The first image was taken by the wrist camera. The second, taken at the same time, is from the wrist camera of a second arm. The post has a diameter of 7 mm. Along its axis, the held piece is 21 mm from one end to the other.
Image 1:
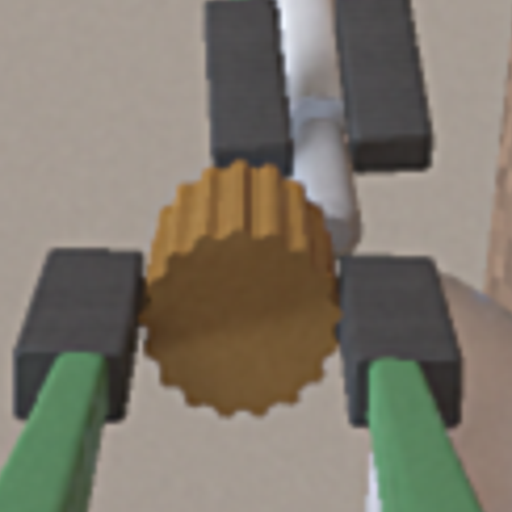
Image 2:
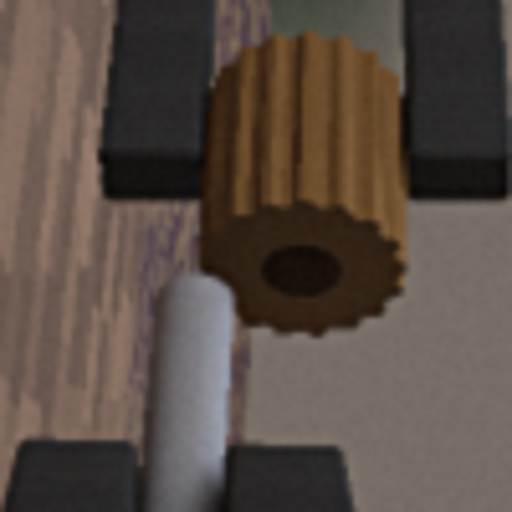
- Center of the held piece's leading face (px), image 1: (242, 247)
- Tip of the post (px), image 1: (330, 234)
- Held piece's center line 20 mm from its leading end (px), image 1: (240, 319)
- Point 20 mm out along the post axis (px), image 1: (339, 304)
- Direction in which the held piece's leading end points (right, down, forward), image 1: [-0.02, -0.22, 0.98]
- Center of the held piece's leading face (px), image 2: (302, 271)
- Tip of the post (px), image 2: (195, 287)
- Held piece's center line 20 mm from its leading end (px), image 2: (306, 113)
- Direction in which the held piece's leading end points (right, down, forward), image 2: [-0.04, 0.72, -0.69]
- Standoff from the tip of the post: 2.6 mm
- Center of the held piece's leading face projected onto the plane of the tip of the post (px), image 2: (301, 293)
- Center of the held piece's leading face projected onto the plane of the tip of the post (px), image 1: (242, 238)
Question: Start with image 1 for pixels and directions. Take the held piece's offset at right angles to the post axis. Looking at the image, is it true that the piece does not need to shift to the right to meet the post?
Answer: No
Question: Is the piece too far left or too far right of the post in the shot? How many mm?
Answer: Left, 9.5 mm
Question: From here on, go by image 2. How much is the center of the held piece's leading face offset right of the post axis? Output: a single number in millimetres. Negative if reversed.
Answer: 9.5
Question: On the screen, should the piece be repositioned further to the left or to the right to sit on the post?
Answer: It should be repositioned further to the left.
